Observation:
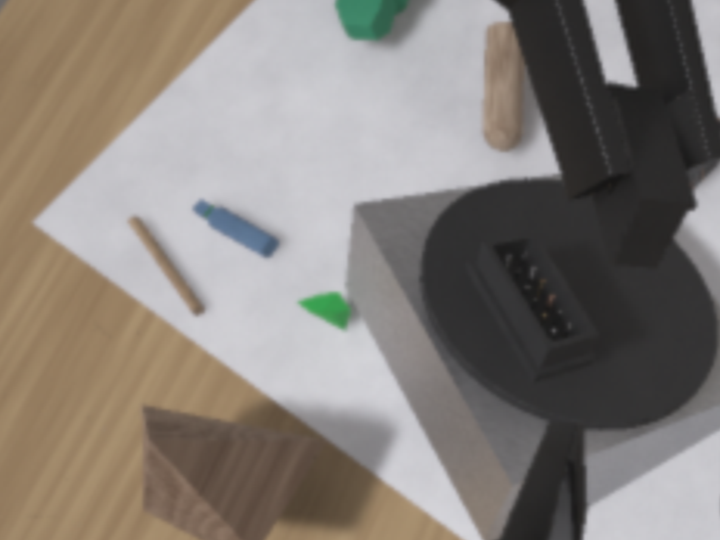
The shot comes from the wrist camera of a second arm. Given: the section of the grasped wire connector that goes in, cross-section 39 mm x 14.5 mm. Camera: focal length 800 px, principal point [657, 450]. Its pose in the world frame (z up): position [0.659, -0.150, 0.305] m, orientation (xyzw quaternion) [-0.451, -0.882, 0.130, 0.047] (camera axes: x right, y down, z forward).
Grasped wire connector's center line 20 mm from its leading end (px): [645, 155]
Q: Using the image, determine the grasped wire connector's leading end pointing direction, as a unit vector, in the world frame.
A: [0.44, -0.17, -0.88]
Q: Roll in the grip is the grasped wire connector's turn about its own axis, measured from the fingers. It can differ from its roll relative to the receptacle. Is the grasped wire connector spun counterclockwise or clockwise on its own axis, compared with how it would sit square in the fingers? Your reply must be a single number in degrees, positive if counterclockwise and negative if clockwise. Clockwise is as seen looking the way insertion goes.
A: -20
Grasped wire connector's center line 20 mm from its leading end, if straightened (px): [646, 156]
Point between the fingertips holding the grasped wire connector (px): [648, 178]
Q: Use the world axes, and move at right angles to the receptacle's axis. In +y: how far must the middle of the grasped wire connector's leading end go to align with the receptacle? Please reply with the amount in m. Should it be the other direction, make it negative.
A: -0.012
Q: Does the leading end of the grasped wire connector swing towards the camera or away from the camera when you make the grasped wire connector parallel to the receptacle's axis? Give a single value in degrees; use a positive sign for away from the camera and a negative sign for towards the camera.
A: 0
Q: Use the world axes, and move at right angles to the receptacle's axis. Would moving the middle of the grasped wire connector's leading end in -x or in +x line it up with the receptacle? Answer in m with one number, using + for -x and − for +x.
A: 0.000
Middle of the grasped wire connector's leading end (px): [619, 212]
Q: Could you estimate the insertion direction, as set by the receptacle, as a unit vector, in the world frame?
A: [0.44, -0.18, -0.88]
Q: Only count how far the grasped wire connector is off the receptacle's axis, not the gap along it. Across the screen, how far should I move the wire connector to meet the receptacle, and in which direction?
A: 12 mm to the left
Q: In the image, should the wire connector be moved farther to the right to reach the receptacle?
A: No
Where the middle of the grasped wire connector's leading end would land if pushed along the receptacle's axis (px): [572, 312]
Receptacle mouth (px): [540, 288]
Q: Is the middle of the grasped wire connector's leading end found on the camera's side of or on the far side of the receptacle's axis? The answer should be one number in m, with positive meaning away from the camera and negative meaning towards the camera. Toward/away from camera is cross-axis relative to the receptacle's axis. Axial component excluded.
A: -0.004
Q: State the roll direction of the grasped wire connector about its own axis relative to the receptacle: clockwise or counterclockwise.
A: Clockwise
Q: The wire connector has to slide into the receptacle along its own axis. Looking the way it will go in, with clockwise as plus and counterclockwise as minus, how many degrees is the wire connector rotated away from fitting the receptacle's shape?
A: +20°
